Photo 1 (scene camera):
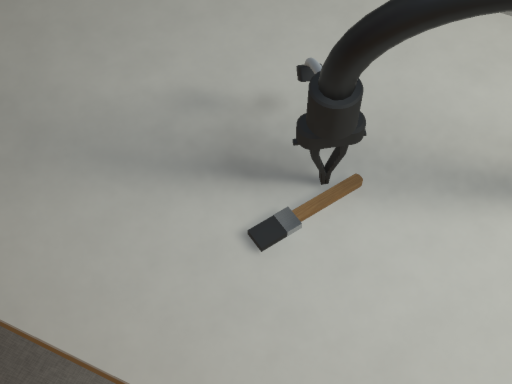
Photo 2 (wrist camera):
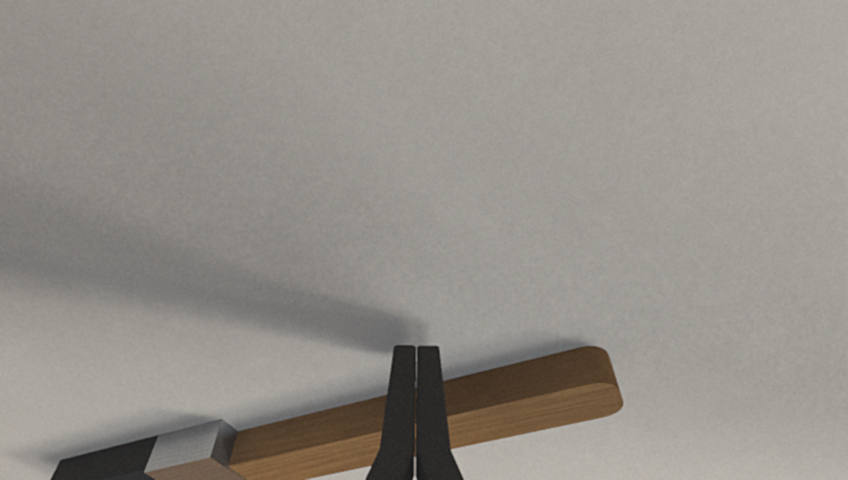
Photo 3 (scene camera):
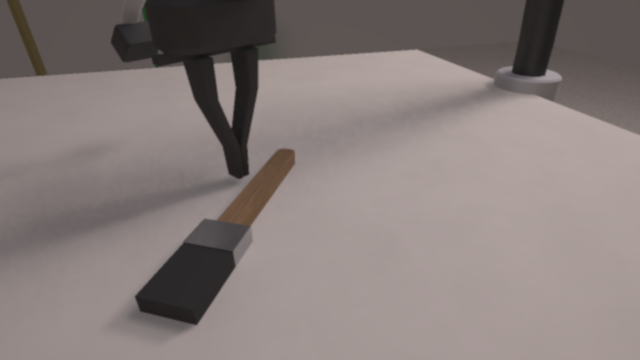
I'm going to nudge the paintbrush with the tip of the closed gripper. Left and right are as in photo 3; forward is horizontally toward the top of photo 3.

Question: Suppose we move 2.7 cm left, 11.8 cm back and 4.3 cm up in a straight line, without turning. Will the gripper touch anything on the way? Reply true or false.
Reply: false
